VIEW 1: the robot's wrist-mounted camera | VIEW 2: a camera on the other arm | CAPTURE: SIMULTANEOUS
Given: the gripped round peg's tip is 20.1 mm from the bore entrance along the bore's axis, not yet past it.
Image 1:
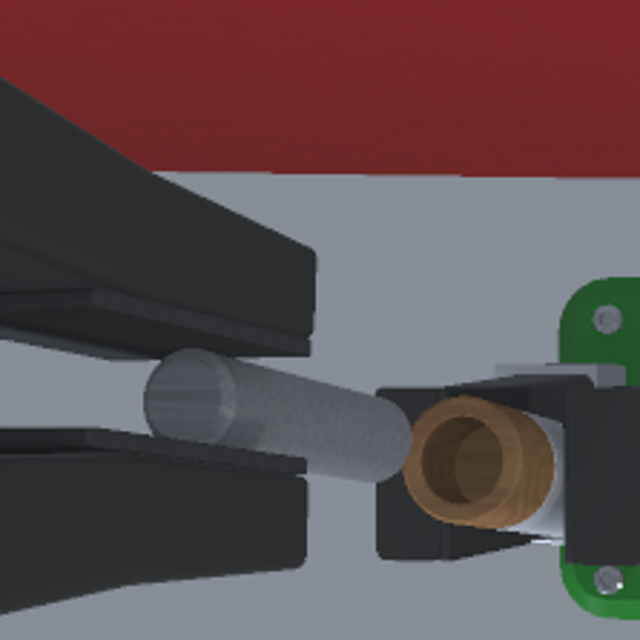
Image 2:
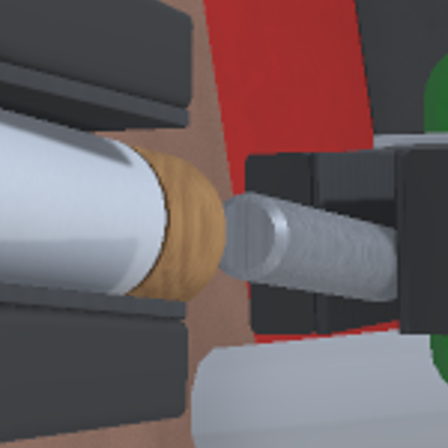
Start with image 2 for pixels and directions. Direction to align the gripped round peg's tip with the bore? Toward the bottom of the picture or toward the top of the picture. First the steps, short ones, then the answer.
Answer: Tip at (243, 235), bore at (155, 233)
Gap along the axis ≈ 20.1 mm
Pushed straight in, it lands at (152, 216)
Its miss has a component of 15.6 px toward the top of the picture
Scale that way ≈ 10.79 px/mm
Offset = 15.6 / 10.79 = 1.4 mm
Final answer: Down

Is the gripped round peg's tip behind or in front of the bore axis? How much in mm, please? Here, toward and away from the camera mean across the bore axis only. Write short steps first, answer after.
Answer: Image 2: tip at (243, 235), bore at (155, 233)
Image 1: tip at (375, 440), bore at (460, 459)
Let g be the gap along the axis, d the offset away from image 2's camera, and s the offset downward in image 2
s ≈ -1.4 mm
In image 2 it looks 8.7 mm out along the axis: 0.46 g - 0.89 d - 0.01 s = 8.7
In image 1 it looks 9.1 mm out along the axis: 0.38 g + 0.34 d - 0.86 s = 9.1
Solving: g = 20.2 mm, d = 0.7 mm
Final answer: Behind, 0.7 mm
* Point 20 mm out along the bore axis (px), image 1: (389, 444)
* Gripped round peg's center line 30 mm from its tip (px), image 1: (238, 411)
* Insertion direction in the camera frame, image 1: [0.29, 0.03, 0.96]
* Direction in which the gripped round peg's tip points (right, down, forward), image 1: [0.29, 0.03, 0.96]
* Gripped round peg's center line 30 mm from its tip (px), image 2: (353, 258)
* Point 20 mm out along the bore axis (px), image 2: (246, 250)
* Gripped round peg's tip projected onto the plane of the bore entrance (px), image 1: (448, 456)
